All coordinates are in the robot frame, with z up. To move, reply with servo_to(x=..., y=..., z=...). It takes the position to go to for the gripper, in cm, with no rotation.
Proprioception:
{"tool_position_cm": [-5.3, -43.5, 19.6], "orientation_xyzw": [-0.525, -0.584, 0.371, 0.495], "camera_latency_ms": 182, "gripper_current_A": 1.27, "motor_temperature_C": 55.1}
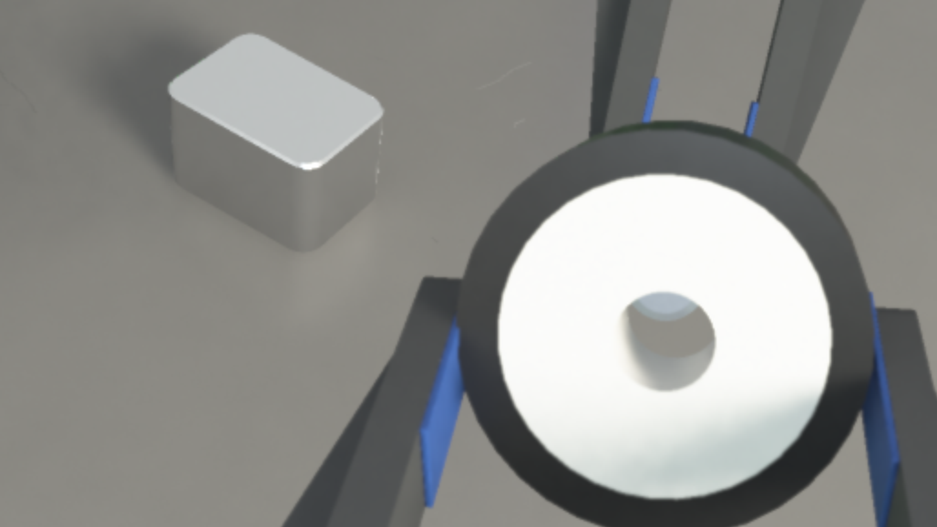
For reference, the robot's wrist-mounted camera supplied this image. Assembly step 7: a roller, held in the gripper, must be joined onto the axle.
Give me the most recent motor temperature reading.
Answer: 55.1 C
